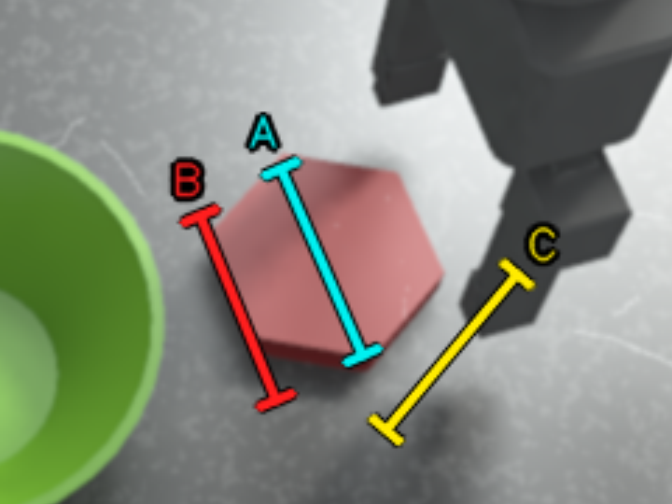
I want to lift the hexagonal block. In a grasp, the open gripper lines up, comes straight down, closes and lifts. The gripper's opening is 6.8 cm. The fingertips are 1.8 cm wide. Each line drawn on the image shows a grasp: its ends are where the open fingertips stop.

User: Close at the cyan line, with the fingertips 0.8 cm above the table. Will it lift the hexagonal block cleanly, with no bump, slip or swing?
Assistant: No.
